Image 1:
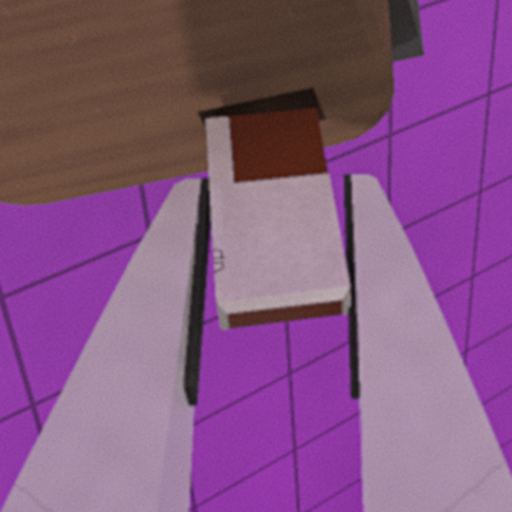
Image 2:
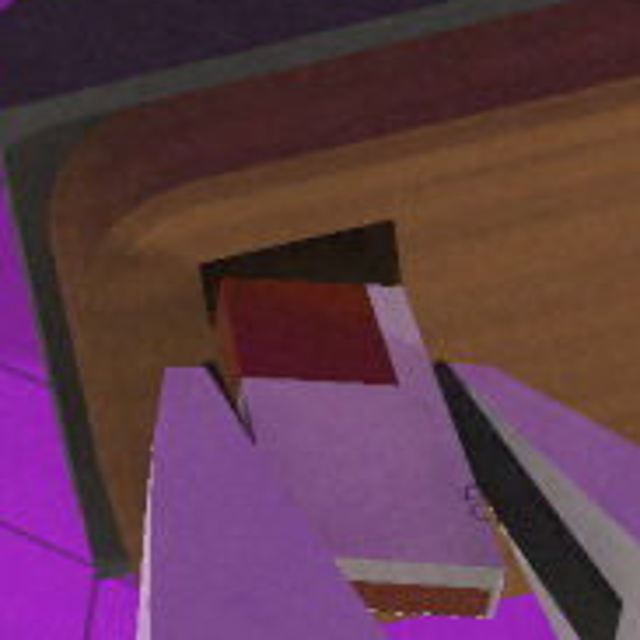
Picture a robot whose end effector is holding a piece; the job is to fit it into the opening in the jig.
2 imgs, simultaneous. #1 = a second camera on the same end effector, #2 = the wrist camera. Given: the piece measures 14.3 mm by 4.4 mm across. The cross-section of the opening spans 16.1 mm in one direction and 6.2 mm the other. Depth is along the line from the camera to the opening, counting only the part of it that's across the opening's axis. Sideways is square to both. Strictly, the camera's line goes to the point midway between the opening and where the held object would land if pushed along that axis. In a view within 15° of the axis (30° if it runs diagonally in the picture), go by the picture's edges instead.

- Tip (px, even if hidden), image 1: (262, 122)
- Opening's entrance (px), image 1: (262, 115)
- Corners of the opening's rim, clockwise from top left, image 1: (196, 111), (313, 87), (326, 119), (213, 143)
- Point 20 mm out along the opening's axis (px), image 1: (257, 230)
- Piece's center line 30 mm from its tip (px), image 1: (282, 287)
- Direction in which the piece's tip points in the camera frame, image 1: [-0.18, -0.66, 0.73]
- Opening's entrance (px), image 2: (300, 273)
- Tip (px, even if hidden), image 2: (305, 298)
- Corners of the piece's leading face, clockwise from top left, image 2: (230, 281), (385, 289), (380, 315), (226, 307)
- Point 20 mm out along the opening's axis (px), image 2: (380, 401)
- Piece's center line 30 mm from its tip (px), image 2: (377, 554)
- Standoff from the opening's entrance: 2.4 mm
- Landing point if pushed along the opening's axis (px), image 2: (296, 285)
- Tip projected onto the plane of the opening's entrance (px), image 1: (262, 110)
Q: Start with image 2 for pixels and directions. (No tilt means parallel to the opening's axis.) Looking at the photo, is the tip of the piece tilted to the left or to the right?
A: To the right.
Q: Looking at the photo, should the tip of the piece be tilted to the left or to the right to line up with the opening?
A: To the left.
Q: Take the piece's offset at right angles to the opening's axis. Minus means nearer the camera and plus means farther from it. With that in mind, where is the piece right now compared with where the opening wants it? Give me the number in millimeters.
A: +0.8 mm
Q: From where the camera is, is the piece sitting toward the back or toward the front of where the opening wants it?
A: back
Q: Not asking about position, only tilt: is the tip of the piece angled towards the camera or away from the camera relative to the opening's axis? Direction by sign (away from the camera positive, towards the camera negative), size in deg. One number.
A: -1.8
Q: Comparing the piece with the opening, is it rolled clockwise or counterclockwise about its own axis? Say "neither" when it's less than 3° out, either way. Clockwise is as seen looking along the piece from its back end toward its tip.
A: Clockwise
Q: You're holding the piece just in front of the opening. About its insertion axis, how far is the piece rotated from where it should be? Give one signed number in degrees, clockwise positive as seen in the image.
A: +14.3°
